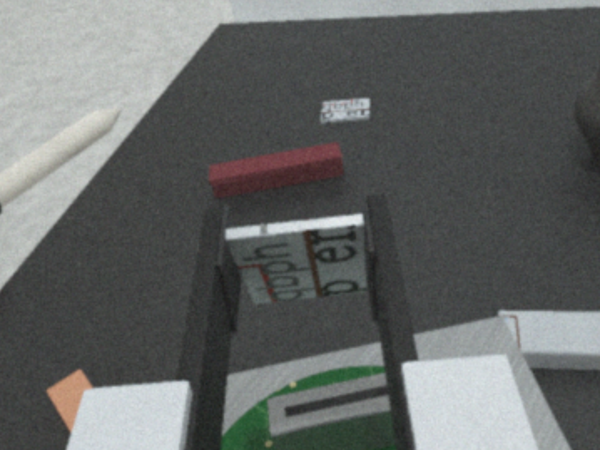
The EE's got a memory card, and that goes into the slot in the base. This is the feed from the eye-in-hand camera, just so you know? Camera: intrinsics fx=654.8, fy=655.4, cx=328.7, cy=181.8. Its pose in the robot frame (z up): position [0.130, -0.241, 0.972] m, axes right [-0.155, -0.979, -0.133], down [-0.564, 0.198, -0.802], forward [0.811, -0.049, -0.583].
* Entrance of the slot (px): (338, 400)
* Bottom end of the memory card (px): (310, 293)
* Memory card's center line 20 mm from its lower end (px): (300, 255)
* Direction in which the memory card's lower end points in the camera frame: [0.06, 0.51, 0.86]
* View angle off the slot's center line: 36°
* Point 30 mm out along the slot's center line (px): (319, 309)
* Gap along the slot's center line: 25 mm
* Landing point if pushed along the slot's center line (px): (326, 368)
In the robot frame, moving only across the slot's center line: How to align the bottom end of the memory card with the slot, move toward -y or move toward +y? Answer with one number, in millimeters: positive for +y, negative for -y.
-1
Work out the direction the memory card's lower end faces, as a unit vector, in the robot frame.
[0.40, 0.00, -0.92]
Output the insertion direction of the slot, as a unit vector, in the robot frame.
[0.00, 0.00, -1.00]
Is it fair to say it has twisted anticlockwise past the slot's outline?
No
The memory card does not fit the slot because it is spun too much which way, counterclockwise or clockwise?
clockwise
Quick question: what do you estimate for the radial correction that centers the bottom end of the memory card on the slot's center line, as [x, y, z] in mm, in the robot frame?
[-9.4, -1.3, 0.0]
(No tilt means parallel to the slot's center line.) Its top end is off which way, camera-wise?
Toward the camera.
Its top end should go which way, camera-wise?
Away from the camera.
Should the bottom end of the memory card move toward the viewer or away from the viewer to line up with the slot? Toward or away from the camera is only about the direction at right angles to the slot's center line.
Toward
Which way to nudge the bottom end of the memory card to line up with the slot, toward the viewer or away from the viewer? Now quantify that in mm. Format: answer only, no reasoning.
9 mm toward
